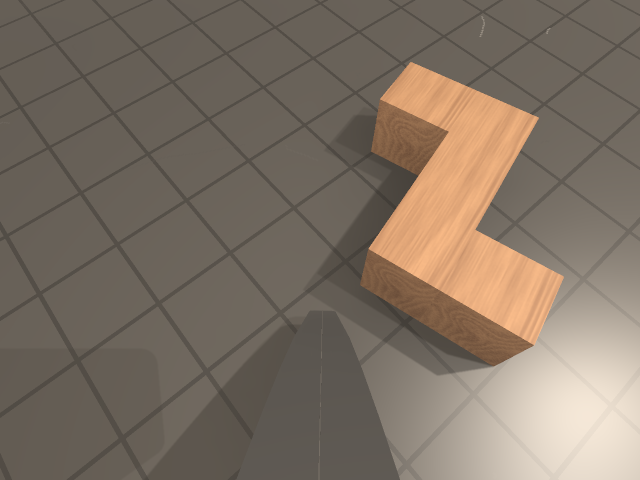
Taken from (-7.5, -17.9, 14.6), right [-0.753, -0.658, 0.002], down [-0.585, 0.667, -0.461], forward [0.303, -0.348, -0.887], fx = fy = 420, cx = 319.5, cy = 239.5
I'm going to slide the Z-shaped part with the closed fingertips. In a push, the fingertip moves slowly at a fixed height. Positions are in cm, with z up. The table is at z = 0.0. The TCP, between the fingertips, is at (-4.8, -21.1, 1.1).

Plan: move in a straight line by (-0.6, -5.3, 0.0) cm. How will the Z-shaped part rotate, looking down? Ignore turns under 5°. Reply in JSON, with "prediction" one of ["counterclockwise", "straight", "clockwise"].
{"prediction": "straight"}
